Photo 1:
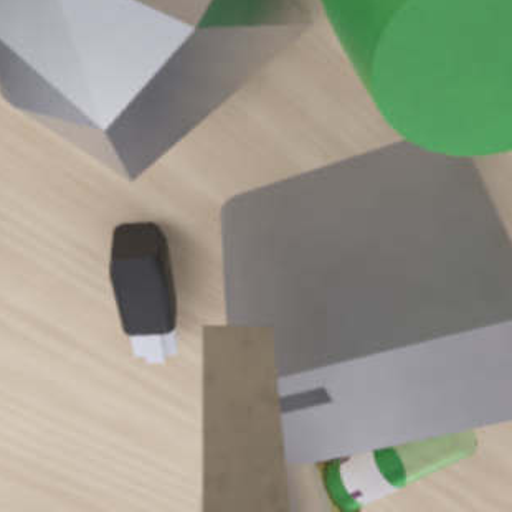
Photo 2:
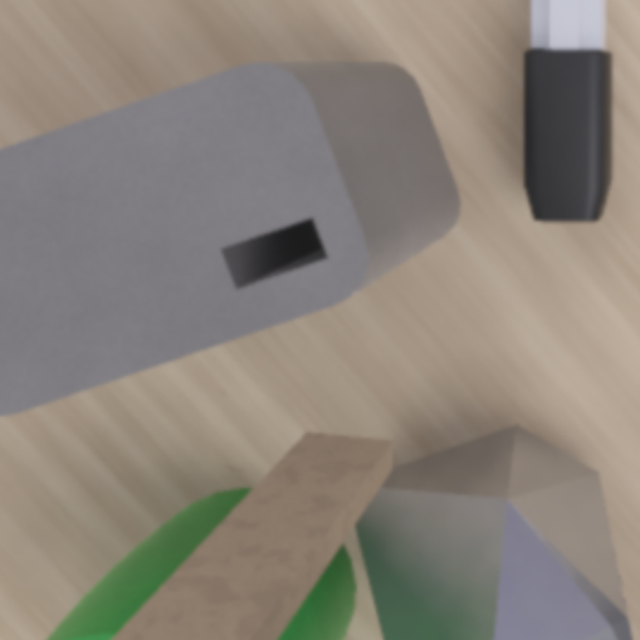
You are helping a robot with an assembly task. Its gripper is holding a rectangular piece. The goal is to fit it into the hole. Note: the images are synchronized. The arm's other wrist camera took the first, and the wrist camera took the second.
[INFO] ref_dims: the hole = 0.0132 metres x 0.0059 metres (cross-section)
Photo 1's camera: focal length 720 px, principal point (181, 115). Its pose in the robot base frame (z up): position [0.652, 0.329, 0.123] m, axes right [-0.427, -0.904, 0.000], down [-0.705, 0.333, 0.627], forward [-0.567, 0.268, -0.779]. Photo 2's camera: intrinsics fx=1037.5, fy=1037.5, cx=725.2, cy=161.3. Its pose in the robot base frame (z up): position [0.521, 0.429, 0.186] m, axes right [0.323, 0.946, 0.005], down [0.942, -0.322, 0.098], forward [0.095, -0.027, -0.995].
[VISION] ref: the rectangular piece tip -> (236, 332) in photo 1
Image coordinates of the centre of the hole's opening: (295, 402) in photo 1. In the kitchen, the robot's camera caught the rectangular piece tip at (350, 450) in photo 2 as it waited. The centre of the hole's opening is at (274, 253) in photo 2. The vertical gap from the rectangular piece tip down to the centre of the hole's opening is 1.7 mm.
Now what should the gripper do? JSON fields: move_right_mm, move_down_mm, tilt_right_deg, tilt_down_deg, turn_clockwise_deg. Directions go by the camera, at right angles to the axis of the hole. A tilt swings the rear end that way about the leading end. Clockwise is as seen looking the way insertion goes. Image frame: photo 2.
{"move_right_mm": -9.7, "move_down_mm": -26.4, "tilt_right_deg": -1, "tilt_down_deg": -3, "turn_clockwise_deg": -25}
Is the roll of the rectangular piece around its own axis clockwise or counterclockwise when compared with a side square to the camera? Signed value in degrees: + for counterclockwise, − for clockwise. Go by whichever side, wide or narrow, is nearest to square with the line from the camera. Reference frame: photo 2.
32.6
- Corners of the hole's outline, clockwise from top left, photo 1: (258, 402), (323, 386), (333, 401), (269, 416)
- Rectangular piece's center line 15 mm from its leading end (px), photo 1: (240, 415)
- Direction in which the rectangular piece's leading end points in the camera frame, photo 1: [0.02, -0.59, 0.81]
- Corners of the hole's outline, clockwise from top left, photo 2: (220, 248), (312, 217), (328, 258), (236, 289)
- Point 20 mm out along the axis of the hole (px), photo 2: (199, 286)
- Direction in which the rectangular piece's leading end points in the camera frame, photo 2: [-0.02, -0.15, 0.99]
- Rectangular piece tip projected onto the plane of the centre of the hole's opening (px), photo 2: (354, 445)
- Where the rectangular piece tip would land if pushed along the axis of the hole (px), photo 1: (236, 323)
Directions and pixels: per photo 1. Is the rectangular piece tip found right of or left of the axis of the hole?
Left
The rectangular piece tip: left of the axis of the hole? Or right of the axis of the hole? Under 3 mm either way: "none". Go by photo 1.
Left
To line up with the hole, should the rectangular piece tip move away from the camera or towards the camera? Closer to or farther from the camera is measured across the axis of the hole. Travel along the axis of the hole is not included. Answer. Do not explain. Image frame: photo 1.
Away
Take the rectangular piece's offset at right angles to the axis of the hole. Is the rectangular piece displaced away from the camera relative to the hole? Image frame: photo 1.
No
